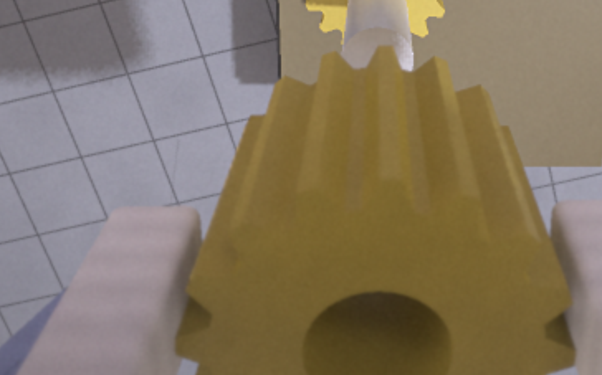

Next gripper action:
It's lined up and straight, so slide it straight on.
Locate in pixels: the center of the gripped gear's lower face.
[376, 173]
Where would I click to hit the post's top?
[377, 60]
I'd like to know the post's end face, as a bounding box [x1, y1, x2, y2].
[341, 27, 413, 93]
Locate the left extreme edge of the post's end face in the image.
[341, 61]
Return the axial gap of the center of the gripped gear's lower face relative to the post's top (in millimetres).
25.9 mm
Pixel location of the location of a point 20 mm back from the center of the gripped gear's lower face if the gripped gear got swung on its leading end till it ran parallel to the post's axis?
[377, 342]
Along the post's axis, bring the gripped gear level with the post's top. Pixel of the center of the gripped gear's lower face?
[376, 60]
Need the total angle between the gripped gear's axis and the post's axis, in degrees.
0 degrees
